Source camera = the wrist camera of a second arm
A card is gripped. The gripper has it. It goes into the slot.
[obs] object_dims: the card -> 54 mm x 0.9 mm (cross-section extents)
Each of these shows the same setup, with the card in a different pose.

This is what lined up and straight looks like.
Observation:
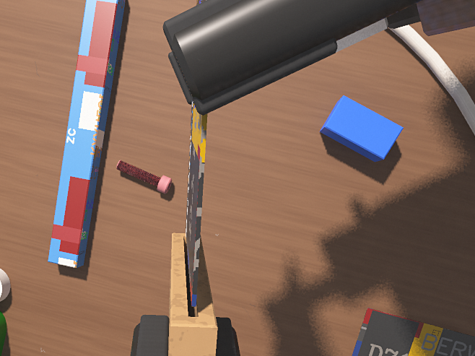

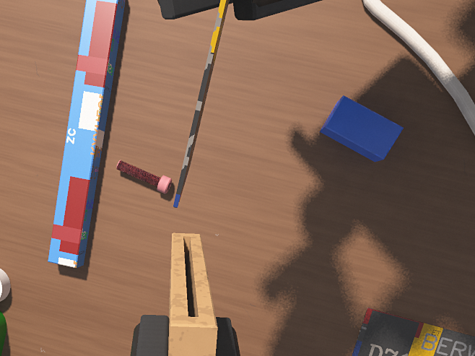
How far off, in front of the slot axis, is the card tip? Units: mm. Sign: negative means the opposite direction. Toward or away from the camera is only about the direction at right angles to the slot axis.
-4.6
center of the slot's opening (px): [189, 267]
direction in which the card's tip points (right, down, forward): [-0.22, 0.91, 0.35]

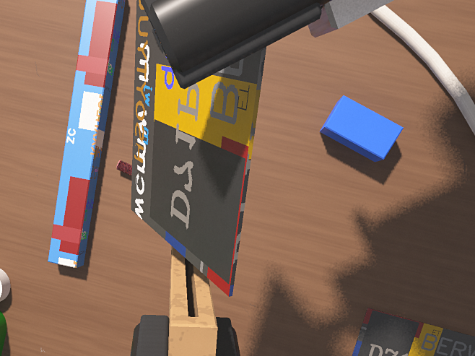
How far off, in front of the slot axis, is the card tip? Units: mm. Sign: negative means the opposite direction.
-0.1
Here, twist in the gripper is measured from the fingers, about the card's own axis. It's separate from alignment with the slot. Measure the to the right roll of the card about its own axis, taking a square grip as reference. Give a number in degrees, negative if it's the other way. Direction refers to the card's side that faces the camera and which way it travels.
27
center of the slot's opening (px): [189, 267]
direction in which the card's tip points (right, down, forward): [-0.07, 0.90, 0.43]

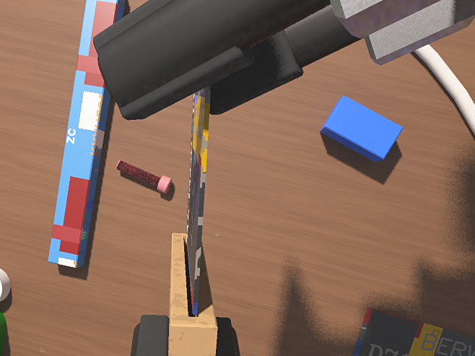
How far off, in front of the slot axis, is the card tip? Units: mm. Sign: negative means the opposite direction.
0.1
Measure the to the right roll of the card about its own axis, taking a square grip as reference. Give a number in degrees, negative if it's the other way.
25
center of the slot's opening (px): [189, 267]
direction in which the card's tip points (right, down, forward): [-0.04, 0.94, 0.34]

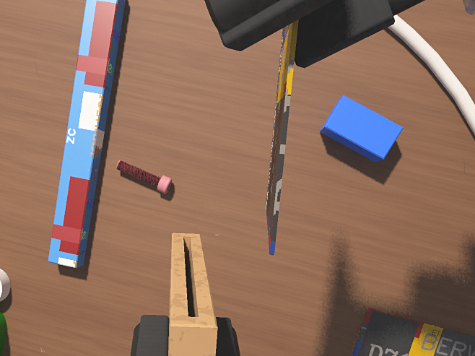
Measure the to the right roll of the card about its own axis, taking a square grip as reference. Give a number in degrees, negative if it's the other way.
18
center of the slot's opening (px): [189, 267]
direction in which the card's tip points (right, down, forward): [-0.04, 0.96, 0.29]

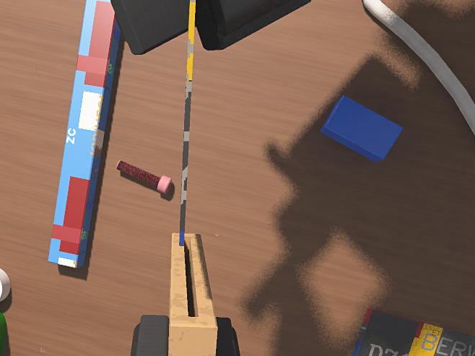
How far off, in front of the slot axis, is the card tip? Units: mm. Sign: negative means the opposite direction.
3.5
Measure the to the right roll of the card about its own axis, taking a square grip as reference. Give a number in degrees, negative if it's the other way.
-27
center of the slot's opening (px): [189, 267]
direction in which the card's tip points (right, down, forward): [-0.04, 0.96, 0.26]

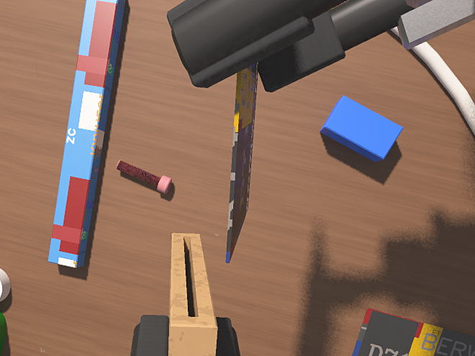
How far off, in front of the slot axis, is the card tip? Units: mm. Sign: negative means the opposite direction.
-14.7
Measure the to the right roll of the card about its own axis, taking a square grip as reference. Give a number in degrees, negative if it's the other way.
12
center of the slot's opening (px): [189, 267]
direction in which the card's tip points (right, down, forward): [-0.02, 0.94, 0.33]

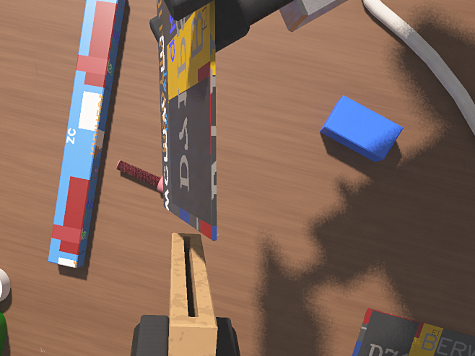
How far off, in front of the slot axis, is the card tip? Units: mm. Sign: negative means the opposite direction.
3.6
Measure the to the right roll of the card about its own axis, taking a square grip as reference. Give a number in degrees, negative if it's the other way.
11
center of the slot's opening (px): [189, 267]
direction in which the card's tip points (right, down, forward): [0.03, 0.97, 0.23]
